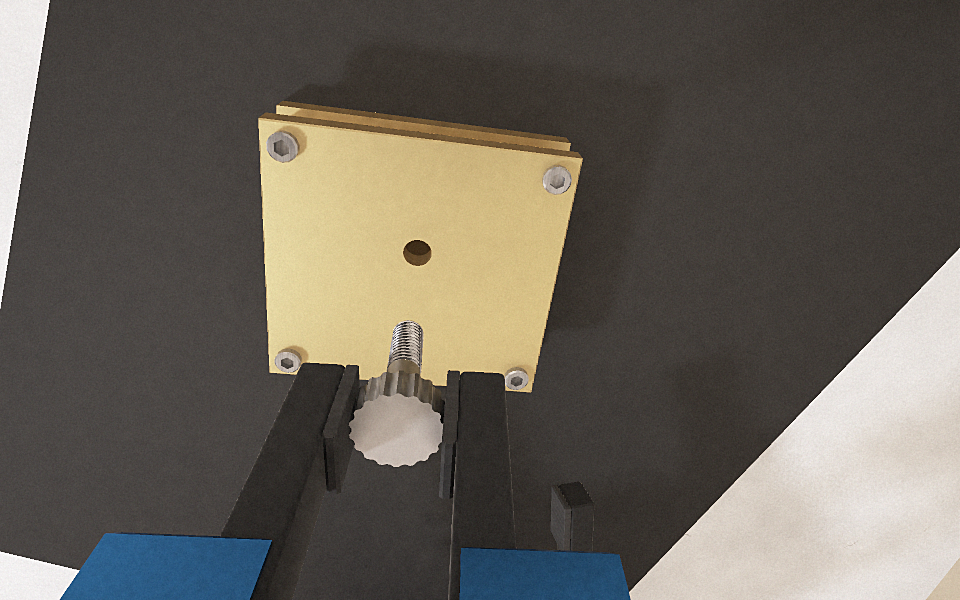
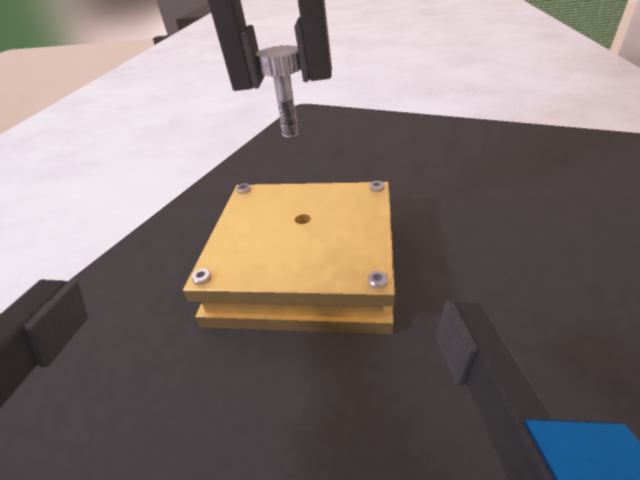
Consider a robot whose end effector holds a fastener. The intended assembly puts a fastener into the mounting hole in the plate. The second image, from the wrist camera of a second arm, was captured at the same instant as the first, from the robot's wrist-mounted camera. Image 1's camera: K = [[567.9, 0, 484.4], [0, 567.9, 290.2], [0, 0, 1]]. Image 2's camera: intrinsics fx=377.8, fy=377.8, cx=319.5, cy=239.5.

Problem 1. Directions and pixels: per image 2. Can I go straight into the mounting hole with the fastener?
Yes. It's lined up and straight, so guide it straight in.
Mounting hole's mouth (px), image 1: (417, 253)
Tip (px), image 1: (408, 332)
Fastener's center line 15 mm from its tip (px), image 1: (403, 380)
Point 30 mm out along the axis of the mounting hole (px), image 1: (410, 313)
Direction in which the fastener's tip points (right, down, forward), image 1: [-0.06, -0.47, 0.88]
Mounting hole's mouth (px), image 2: (302, 219)
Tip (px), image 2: (290, 133)
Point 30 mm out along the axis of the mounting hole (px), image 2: (293, 155)
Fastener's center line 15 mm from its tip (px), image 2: (284, 91)
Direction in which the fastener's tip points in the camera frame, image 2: [0.09, 0.76, 0.64]
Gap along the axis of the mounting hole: 38 mm
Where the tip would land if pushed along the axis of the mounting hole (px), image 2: (302, 218)
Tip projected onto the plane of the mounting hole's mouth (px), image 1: (417, 251)
